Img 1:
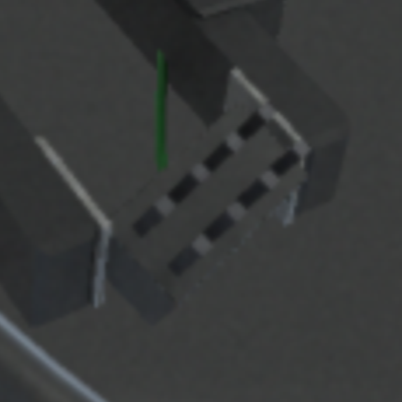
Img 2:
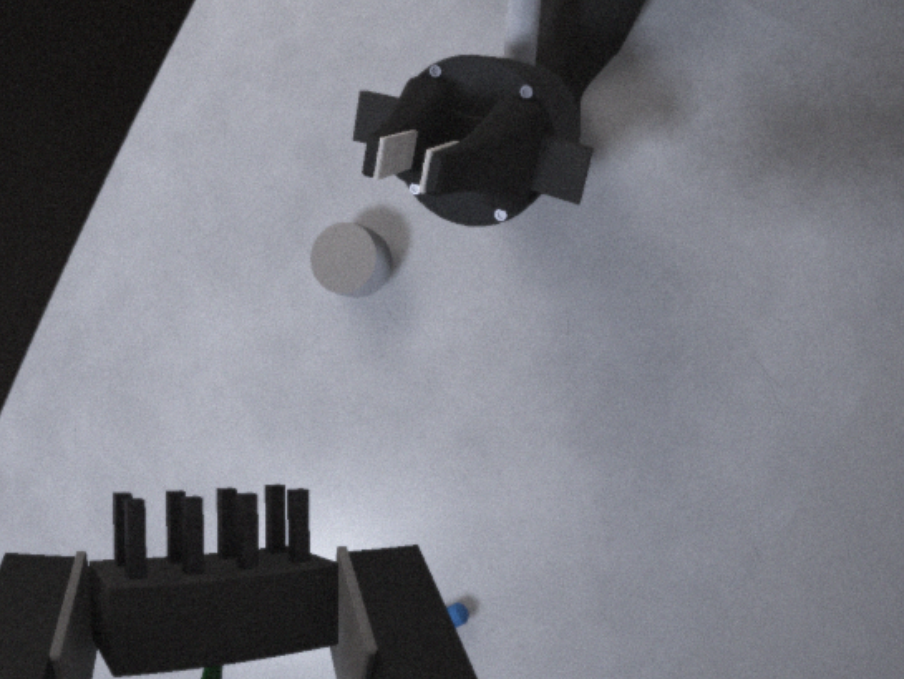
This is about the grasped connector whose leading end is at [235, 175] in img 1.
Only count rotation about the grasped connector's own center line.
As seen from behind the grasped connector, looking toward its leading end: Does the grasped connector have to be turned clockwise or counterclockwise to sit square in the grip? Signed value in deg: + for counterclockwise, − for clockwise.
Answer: 19
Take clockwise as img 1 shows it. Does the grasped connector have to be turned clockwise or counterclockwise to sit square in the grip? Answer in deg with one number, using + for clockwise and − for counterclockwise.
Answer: 19
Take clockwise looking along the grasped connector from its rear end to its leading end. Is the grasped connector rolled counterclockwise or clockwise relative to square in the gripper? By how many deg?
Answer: clockwise, 19°
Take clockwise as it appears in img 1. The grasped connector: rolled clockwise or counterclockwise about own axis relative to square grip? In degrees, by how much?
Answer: counterclockwise, 19°
